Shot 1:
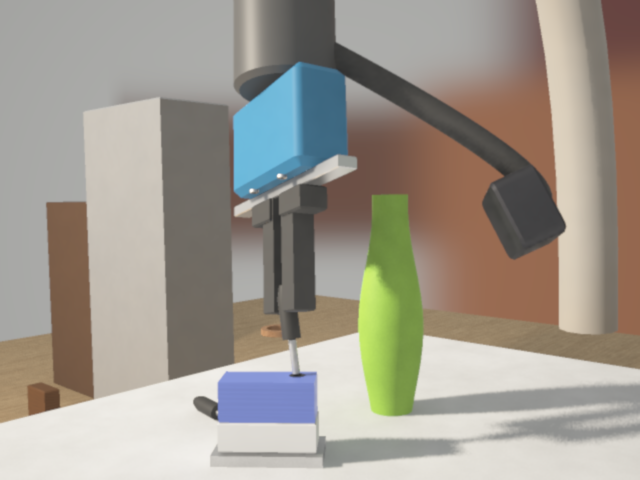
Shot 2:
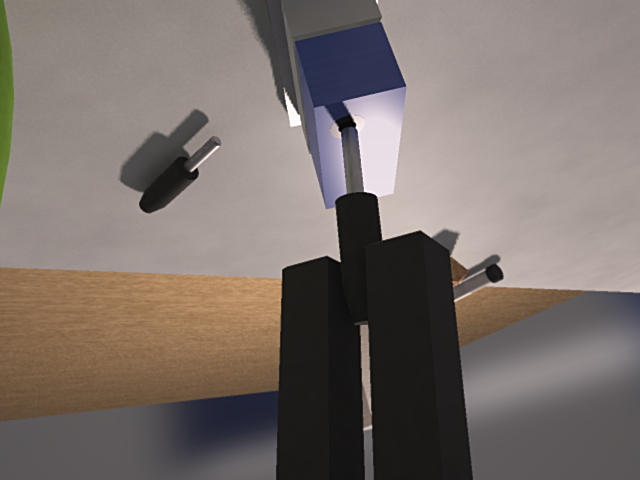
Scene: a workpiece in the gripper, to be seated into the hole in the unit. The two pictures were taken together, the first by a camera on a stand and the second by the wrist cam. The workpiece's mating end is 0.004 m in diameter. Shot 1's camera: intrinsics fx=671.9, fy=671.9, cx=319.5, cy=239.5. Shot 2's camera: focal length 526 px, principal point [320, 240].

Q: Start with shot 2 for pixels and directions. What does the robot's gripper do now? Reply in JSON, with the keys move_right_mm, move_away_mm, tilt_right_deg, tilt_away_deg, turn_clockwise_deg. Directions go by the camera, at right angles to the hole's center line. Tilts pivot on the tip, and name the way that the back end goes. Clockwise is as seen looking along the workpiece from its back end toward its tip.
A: {"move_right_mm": -0.2, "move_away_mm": -0.5, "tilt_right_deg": 10, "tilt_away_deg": -6, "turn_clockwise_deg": 0}
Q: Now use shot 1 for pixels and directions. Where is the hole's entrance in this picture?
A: [297, 375]
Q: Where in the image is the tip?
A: [296, 374]
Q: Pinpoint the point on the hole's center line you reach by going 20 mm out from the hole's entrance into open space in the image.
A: [296, 336]
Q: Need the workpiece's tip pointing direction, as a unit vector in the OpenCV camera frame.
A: [0.13, 0.99, -0.10]
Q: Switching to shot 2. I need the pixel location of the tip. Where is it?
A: [349, 129]
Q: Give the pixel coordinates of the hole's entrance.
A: [347, 126]
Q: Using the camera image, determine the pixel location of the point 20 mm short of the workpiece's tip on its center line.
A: [357, 208]
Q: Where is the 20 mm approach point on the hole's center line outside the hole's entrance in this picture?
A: [370, 199]
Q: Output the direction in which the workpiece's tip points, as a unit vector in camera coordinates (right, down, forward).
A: [-0.08, -0.95, 0.30]
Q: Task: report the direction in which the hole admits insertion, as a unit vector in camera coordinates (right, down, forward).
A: [-0.23, -0.88, 0.42]
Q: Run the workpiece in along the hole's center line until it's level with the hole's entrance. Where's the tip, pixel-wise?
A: [348, 127]
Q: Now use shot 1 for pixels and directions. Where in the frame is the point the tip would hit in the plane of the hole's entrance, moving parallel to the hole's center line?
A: [296, 375]
